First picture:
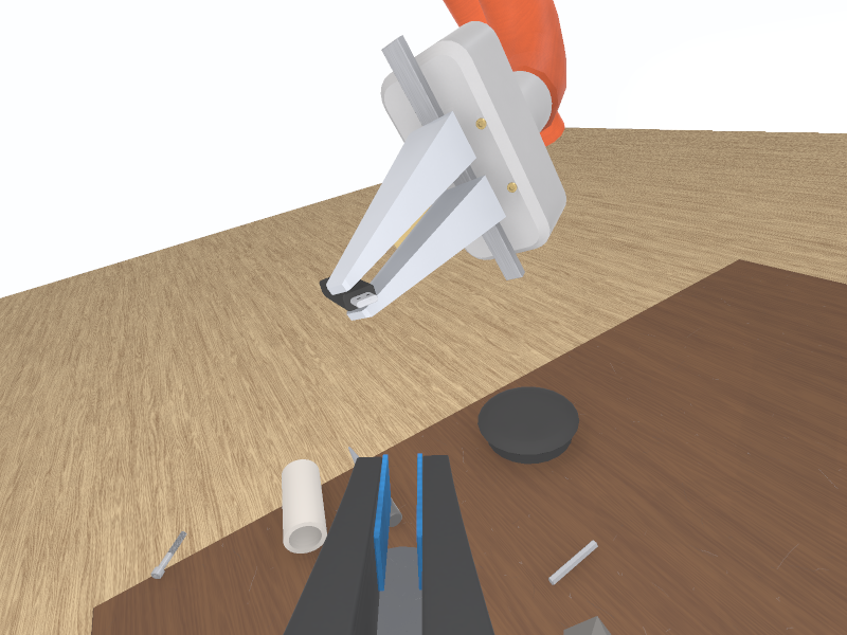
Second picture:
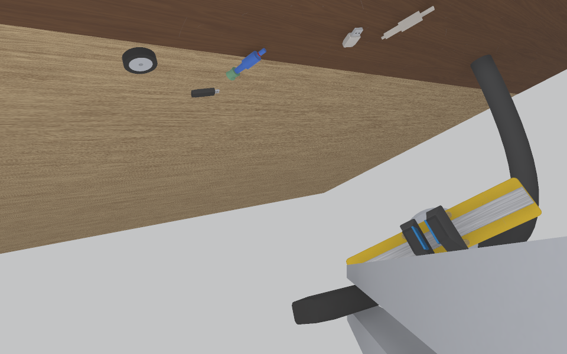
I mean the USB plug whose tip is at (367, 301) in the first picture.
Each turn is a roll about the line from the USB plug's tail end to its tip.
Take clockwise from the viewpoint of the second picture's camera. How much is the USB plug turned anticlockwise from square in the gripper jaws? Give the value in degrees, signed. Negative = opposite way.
17.5
